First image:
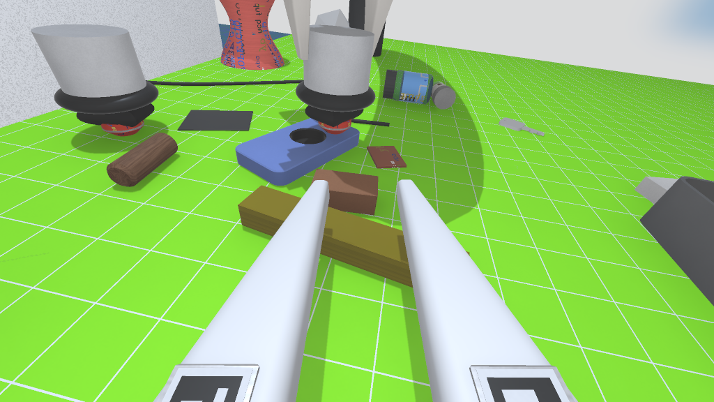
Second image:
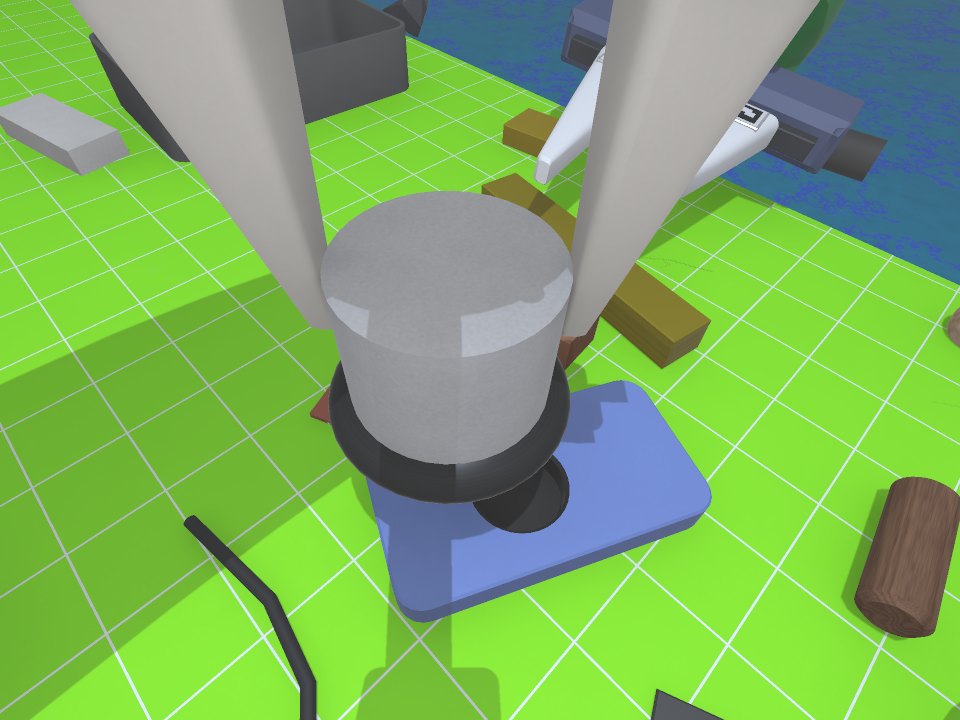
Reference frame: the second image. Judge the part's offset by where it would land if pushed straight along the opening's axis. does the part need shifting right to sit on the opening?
yes
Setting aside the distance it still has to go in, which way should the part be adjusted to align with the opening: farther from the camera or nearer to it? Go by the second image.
Nearer
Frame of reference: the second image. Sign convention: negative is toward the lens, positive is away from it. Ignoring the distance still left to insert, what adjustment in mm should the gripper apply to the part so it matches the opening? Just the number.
-6
